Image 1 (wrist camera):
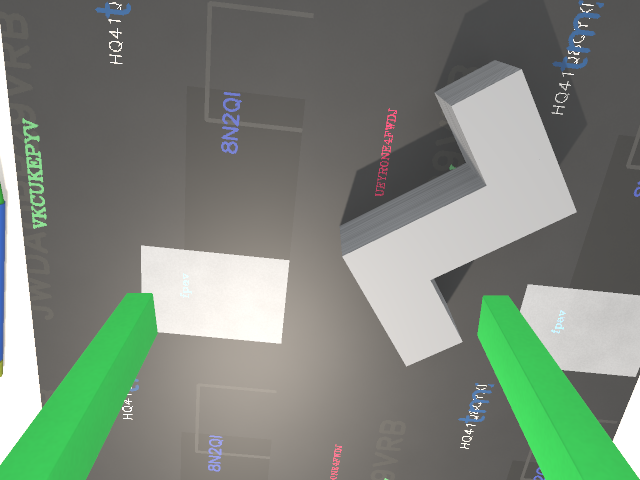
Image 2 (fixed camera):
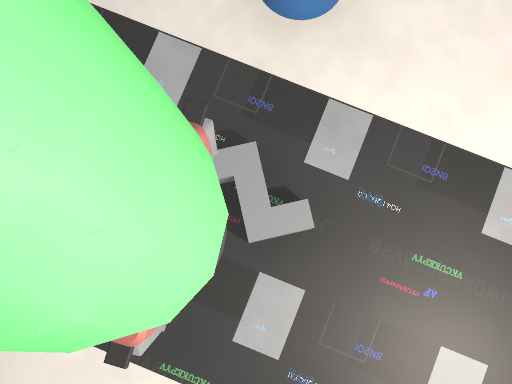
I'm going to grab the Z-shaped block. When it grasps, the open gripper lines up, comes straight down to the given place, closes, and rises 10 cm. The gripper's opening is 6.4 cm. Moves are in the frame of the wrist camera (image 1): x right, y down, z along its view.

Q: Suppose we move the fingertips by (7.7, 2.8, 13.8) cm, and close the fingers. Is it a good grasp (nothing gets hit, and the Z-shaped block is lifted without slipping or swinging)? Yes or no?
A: No

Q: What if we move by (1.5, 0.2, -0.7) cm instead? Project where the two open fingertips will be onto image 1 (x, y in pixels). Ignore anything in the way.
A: (225, 328) and (572, 330)

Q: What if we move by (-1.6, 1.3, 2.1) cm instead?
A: (114, 357) and (385, 359)
